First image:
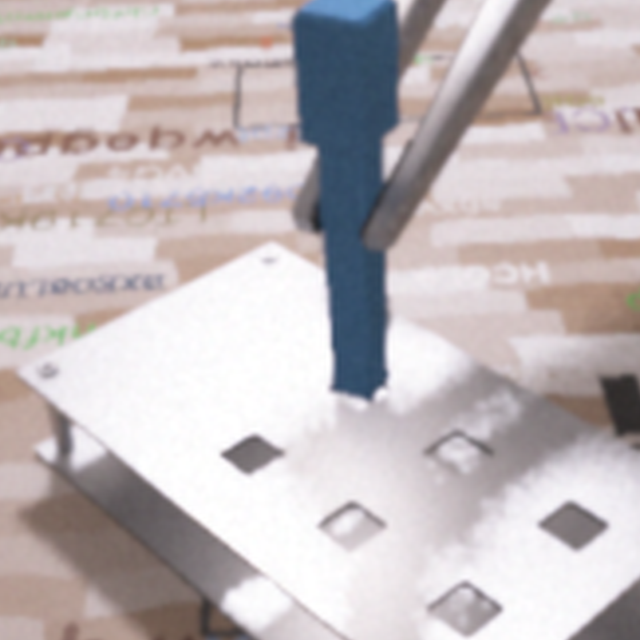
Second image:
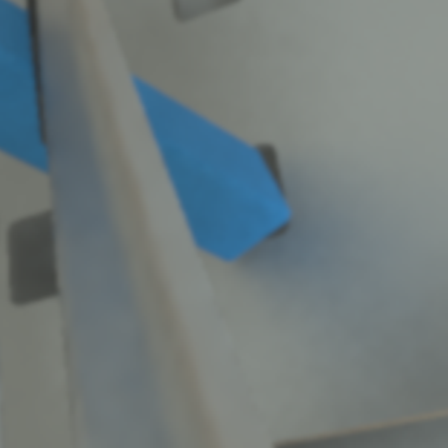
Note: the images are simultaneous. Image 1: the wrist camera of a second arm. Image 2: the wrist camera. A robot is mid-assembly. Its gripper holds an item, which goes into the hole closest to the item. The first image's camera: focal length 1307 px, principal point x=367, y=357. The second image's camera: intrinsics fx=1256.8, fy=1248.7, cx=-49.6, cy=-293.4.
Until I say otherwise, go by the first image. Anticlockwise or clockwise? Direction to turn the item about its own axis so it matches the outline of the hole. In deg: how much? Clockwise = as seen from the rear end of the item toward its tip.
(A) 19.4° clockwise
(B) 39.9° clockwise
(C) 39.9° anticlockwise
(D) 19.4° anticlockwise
A
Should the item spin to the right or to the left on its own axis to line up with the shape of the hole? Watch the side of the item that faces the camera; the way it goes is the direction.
Left
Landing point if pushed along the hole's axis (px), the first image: x=361, y=387
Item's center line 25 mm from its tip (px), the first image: x=357, y=293
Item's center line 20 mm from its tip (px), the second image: x=152, y=155
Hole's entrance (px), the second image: x=241, y=196
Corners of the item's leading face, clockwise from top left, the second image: x=199, y=194, x=254, y=153, x=288, y=216, x=230, y=258
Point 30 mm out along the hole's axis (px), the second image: x=101, y=120
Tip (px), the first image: x=361, y=386
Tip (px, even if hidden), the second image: x=242, y=205
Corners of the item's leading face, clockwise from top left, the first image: x=352, y=370, x=387, y=380, x=369, y=403, x=333, y=392
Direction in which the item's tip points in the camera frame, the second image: [0.65, 0.51, 0.57]
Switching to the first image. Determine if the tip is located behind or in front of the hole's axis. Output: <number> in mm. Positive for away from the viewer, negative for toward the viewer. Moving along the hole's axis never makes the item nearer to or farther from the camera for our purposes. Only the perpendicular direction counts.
0.7
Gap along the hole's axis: 0.2 mm
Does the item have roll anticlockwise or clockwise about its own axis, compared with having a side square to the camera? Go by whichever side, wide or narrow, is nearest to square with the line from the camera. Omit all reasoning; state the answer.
Clockwise
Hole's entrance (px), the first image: x=357, y=389
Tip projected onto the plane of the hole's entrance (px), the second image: x=243, y=205
